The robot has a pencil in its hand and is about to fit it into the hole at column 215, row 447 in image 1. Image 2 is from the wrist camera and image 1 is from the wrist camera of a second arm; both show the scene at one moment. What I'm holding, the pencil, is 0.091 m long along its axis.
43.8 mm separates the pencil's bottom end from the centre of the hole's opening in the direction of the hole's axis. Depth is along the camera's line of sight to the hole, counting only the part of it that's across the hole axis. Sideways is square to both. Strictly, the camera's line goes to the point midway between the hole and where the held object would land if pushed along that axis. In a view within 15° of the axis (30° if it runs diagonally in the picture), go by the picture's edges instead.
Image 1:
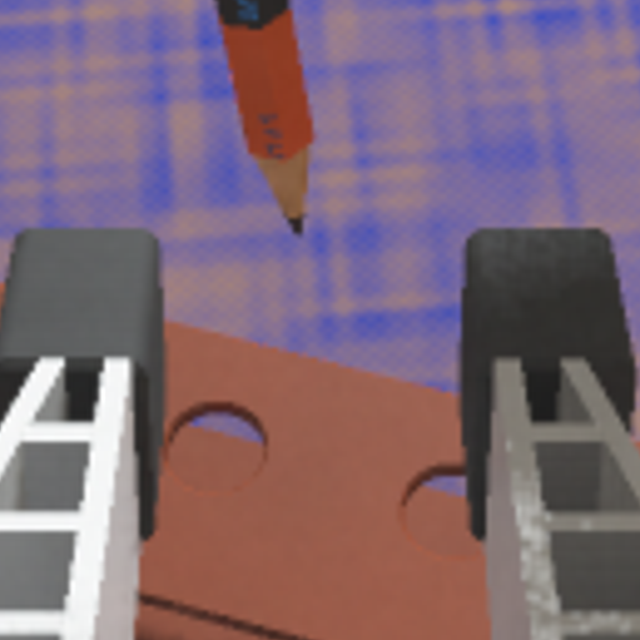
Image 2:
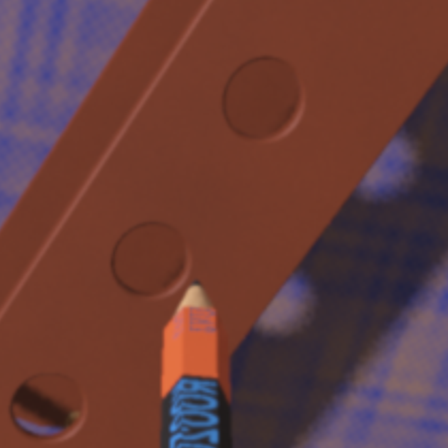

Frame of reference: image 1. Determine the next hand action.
Swing the pencil's back end 5 degrees right and 10 degrees toward the camera, pivoting on its leading end. Move the pencil 1.3 cm left and 0.4 cm toward the camera. Then push it straight in.
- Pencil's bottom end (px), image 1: (298, 233)
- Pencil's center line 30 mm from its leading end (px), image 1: (260, 42)
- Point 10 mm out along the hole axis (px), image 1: (210, 411)
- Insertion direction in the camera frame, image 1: [0.03, 0.50, 0.87]
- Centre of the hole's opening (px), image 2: (151, 261)
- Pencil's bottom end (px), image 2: (196, 282)
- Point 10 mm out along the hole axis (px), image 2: (161, 283)
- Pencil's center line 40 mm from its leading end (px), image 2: (196, 420)
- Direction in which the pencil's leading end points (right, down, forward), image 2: [0.00, -0.59, 0.81]
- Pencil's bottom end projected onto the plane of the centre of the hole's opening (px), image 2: (147, 185)
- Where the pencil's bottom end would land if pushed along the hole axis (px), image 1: (309, 414)
